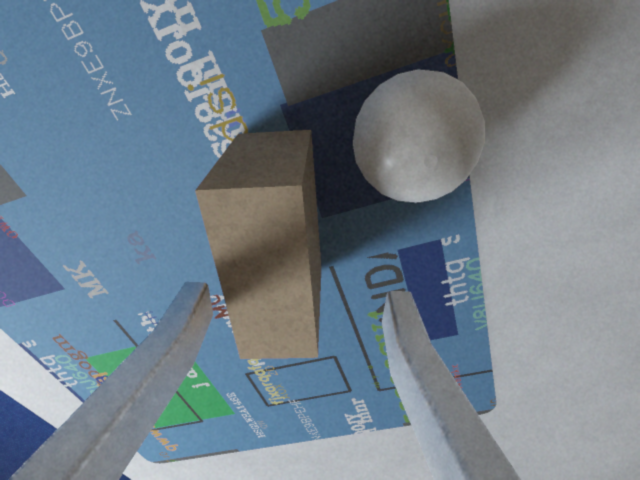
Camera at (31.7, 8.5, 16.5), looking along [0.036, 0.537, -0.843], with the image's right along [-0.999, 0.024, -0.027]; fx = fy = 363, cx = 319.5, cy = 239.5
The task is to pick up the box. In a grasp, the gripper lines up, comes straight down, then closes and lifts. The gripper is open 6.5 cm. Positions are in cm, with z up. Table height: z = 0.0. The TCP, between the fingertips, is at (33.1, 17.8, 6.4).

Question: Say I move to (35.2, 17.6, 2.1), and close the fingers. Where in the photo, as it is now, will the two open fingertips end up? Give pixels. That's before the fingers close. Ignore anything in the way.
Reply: (192, 236) and (329, 242)

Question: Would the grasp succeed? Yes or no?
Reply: Yes

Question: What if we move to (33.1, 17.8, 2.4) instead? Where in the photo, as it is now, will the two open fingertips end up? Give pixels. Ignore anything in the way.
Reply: (234, 242) and (373, 248)

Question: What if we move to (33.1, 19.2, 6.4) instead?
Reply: (217, 326) and (382, 333)
